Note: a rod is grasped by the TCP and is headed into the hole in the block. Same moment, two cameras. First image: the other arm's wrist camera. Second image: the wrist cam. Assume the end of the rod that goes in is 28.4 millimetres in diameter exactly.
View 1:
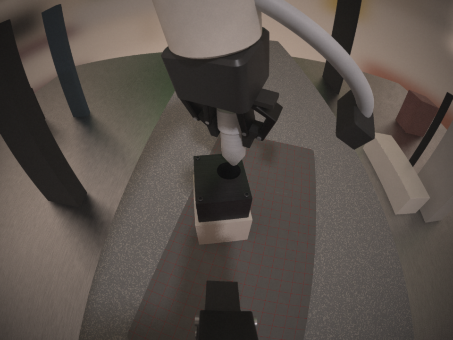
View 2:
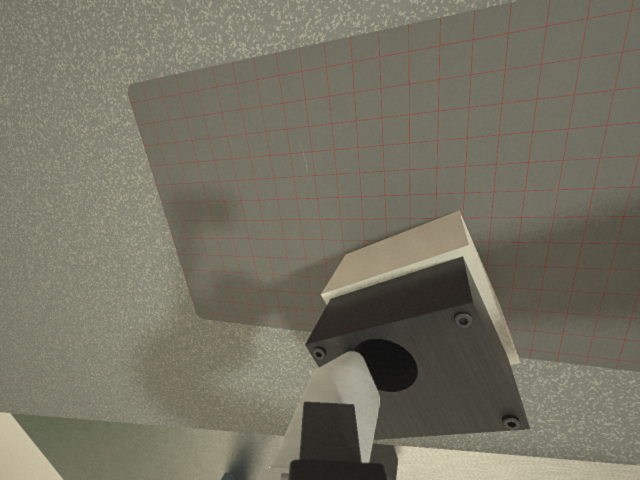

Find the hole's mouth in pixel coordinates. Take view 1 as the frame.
[228, 170]
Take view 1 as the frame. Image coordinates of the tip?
[233, 163]
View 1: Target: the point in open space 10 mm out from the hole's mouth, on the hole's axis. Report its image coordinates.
[229, 164]
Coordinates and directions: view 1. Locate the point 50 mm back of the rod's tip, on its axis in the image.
[233, 129]
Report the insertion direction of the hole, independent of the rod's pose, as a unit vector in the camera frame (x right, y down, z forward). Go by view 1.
[-0.01, 0.69, 0.73]
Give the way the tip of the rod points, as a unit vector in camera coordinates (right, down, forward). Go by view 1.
[0.05, 0.71, 0.70]
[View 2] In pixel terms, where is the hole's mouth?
[383, 366]
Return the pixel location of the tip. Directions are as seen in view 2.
[354, 358]
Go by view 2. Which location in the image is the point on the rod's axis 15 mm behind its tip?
[345, 387]
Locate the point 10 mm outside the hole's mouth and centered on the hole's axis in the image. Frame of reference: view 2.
[379, 384]
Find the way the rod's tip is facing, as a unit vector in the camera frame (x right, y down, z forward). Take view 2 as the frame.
[0.31, -0.43, 0.84]
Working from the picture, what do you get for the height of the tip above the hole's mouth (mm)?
2 mm
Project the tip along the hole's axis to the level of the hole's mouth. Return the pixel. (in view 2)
[355, 356]
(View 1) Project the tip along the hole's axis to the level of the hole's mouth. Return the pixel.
[233, 164]
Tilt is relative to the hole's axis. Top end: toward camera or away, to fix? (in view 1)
toward
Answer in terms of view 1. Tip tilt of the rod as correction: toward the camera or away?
As correction, the tip should be tilted 2° away from the camera.
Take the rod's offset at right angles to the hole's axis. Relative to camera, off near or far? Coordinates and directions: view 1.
Far
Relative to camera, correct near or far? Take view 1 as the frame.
Near
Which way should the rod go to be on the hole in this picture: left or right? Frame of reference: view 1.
left
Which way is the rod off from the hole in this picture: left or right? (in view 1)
right
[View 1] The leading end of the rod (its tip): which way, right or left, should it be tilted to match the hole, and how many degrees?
Left, 4°
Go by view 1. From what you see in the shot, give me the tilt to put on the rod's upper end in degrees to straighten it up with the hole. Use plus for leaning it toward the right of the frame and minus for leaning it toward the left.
4°
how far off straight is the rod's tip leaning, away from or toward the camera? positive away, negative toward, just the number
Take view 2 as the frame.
-4°
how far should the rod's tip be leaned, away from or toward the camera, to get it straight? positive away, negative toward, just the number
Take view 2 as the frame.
+4°
